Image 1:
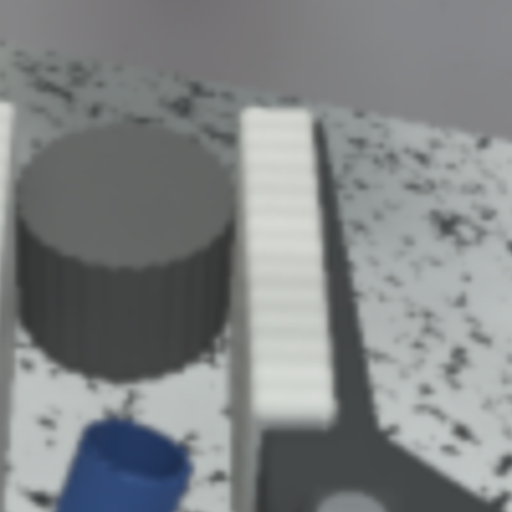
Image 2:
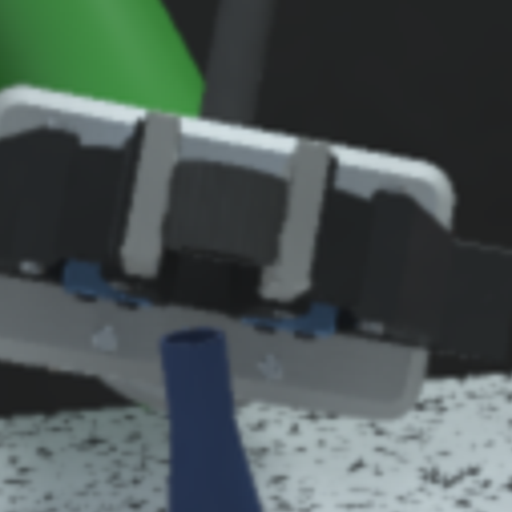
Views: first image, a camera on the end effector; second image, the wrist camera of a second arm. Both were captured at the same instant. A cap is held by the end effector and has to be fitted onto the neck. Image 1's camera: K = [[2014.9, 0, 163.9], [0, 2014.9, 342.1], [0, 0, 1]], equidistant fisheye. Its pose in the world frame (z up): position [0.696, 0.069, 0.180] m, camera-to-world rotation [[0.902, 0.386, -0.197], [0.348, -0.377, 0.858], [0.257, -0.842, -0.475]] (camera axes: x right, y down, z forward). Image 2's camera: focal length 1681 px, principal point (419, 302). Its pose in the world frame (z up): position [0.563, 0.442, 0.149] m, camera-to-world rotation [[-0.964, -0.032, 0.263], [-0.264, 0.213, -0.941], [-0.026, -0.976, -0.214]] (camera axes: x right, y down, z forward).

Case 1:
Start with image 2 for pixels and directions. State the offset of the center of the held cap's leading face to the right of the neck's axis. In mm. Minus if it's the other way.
5.3

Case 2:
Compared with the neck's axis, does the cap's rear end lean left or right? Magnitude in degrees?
Right, 16.9°

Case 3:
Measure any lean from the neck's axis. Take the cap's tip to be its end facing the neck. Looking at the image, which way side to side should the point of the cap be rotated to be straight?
Right

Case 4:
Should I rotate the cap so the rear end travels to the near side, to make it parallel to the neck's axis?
Yes

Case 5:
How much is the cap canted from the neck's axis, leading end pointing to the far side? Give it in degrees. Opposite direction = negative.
-18.3
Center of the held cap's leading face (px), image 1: (123, 308)
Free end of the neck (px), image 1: (138, 449)
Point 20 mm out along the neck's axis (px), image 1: (215, 245)
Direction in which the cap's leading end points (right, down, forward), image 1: [-0.03, 0.71, 0.71]
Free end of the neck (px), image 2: (192, 336)
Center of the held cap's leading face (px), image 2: (217, 254)
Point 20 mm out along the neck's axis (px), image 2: (175, 208)
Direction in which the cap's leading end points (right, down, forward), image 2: [-0.16, 0.98, -0.08]
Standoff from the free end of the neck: 12.3 mm
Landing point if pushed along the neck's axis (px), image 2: (227, 332)
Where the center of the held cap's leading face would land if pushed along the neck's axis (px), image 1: (78, 432)
